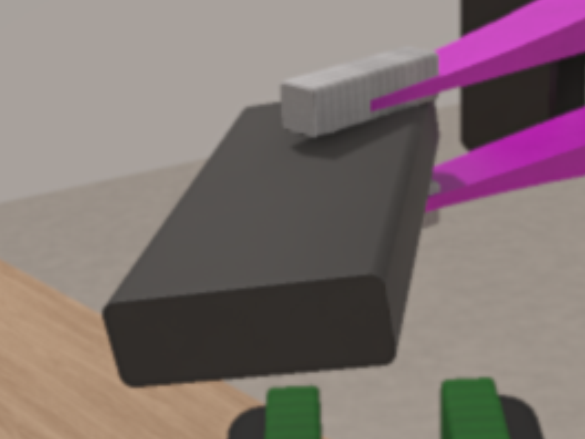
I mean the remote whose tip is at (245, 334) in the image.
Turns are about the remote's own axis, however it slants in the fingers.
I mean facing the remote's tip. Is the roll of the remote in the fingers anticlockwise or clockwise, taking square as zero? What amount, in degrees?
anticlockwise, 7.1°
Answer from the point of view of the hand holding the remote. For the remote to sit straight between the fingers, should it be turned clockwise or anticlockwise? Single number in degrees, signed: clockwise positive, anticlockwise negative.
-7.1
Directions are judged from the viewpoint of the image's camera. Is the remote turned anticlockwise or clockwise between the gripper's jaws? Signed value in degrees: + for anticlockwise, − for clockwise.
7.1
